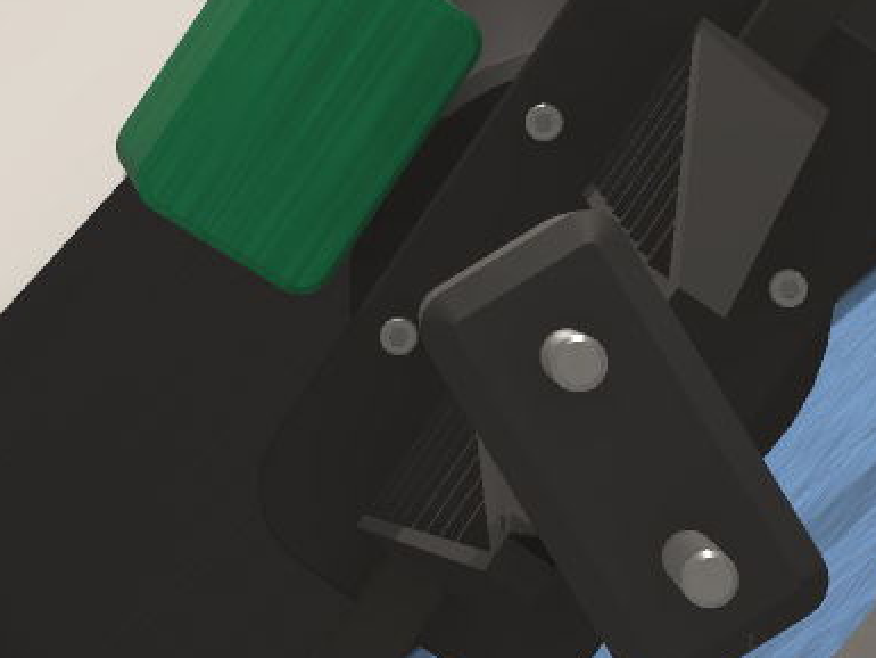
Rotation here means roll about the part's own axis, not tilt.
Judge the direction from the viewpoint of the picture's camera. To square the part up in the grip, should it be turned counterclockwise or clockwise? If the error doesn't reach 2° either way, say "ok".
counterclockwise
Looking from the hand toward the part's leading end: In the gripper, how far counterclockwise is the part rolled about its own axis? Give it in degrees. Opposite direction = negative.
25
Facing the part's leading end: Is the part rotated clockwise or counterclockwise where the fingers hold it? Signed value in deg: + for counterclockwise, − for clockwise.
-25
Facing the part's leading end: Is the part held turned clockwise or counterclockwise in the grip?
clockwise
